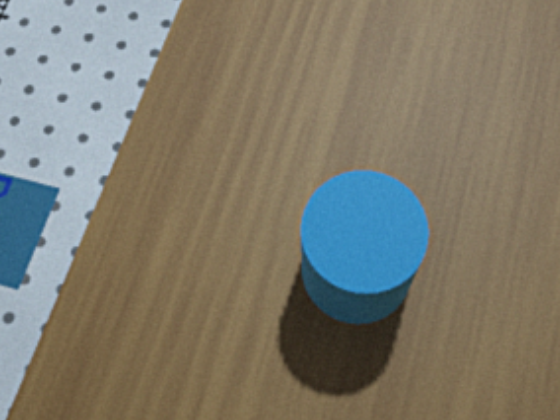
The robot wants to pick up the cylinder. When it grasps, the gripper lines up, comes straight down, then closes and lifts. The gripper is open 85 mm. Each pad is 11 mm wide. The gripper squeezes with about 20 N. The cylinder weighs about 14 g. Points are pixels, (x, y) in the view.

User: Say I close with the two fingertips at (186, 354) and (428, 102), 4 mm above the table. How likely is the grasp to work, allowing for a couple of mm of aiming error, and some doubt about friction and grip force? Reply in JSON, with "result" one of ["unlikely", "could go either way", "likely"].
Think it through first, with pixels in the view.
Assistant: Way in: clear.
The fingers overlap it by 26 mm from their tips.
They meet a corner or a slope.
That's too steep for friction to hold.
Answer: {"result": "unlikely"}
